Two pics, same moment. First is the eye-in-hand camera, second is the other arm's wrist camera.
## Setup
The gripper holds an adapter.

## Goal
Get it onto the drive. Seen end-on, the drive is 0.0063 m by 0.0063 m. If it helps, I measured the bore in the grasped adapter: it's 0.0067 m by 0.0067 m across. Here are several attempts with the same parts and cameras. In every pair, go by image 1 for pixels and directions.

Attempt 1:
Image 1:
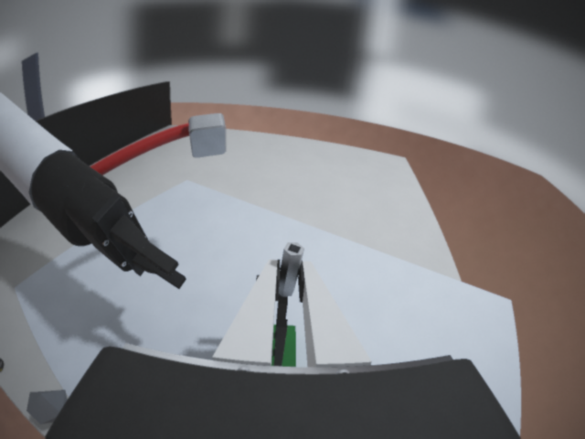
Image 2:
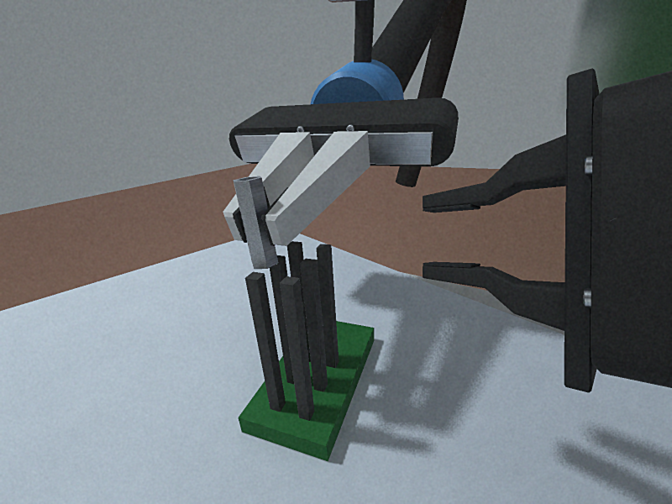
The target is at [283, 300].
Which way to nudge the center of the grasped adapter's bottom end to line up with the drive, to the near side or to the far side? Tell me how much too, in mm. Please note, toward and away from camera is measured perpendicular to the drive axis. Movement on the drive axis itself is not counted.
Near side, 8.3 mm
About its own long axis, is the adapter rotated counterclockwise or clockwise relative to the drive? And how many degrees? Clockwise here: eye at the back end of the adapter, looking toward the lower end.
Clockwise, 19°
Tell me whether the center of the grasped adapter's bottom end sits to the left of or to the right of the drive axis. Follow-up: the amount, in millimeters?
Right, 0.8 mm

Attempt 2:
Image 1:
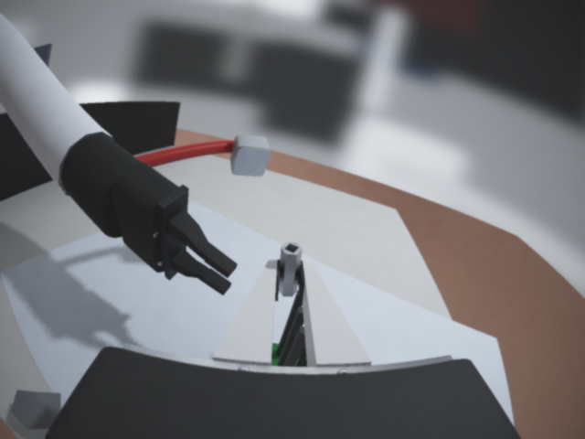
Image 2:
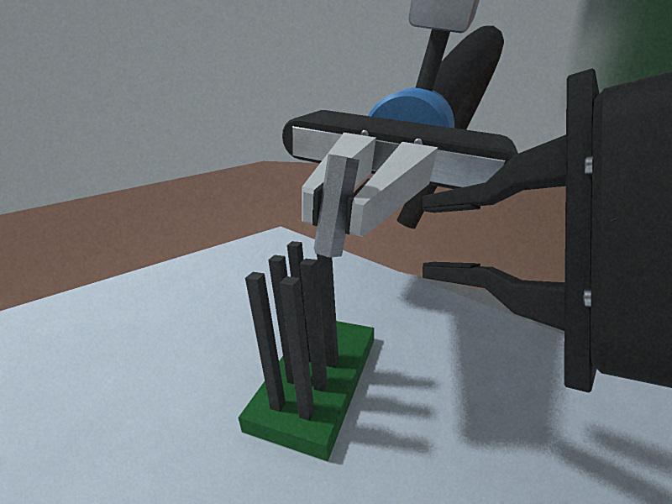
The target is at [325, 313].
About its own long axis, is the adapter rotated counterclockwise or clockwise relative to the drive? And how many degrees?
Clockwise, 31°
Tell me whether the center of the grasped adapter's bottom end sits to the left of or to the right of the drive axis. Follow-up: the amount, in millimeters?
Left, 31.3 mm

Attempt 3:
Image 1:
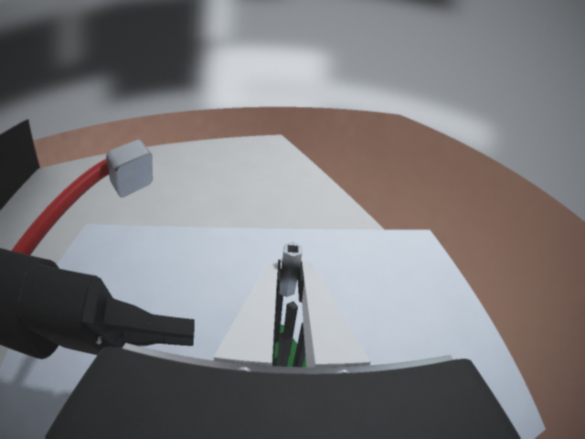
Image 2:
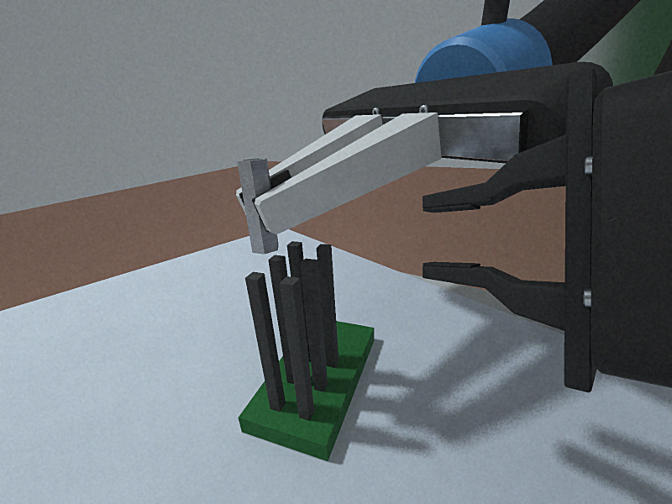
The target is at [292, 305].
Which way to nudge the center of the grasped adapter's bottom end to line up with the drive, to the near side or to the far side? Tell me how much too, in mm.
Near side, 6.4 mm
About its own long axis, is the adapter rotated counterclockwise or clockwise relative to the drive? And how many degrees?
Clockwise, 33°
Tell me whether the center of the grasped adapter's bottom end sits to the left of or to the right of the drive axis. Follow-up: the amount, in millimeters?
Left, 5.3 mm
